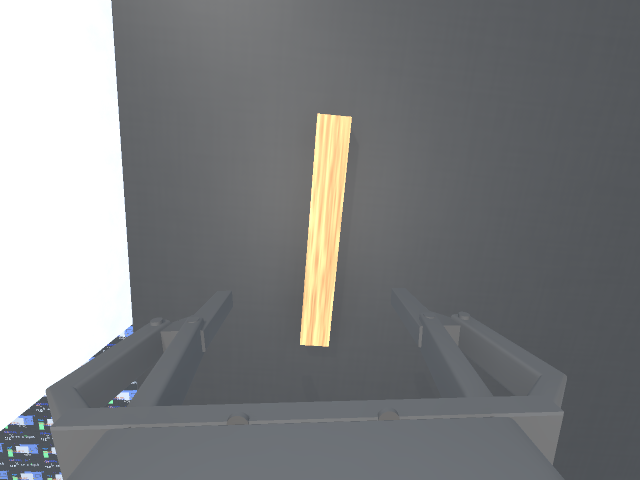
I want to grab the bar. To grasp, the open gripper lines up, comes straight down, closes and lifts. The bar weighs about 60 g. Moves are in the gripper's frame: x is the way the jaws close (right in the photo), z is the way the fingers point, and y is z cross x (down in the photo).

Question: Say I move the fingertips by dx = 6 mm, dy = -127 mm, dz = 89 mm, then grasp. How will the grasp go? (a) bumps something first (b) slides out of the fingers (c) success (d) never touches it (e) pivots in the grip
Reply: d
